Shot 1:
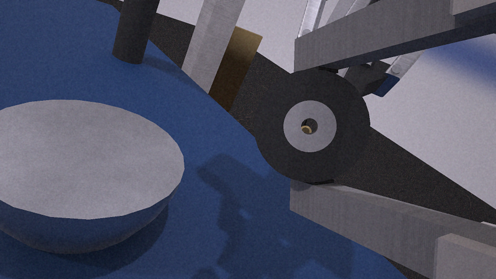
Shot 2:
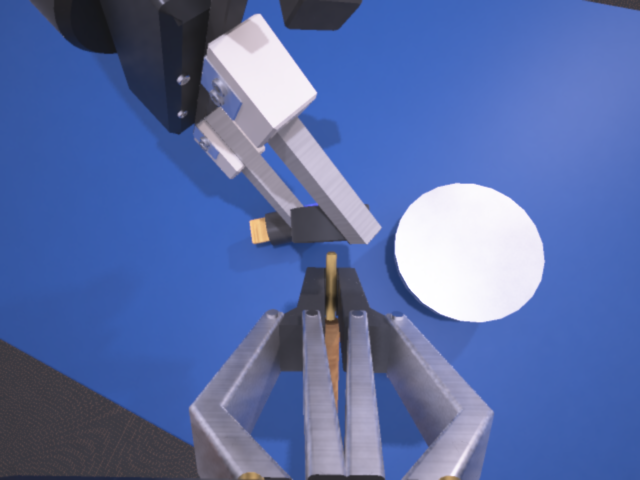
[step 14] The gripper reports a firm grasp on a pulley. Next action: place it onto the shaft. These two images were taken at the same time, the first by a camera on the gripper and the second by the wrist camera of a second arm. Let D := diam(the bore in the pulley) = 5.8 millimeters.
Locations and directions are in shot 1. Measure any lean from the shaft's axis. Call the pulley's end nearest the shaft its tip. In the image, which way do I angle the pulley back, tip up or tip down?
Tip down
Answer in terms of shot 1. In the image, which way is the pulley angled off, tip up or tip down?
Tip up
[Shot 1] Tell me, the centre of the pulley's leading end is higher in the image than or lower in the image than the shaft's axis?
higher
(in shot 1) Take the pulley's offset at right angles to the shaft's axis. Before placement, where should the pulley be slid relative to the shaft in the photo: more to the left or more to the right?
It should be slid more to the left.
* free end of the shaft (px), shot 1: (305, 131)
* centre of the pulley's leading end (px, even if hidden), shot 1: (308, 126)
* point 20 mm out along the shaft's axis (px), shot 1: (306, 123)
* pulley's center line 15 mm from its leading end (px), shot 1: (309, 126)
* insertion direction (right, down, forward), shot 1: [0.20, 0.11, 0.97]
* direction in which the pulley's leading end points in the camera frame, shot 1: [0.20, -0.05, 0.98]
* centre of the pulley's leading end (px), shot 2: (331, 240)
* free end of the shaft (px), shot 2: (331, 252)
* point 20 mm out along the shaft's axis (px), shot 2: (332, 214)
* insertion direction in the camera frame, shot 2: [-0.01, 0.98, 0.18]
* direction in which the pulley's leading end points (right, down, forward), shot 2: [0.06, 1.00, 0.03]
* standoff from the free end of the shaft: 6.6 mm
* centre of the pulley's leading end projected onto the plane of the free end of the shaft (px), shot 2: (331, 252)
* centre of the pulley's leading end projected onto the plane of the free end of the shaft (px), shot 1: (307, 128)
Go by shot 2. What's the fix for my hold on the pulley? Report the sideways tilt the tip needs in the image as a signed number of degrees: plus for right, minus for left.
-4.4°
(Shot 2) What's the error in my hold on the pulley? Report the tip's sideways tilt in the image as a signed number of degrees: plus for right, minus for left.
4.4°
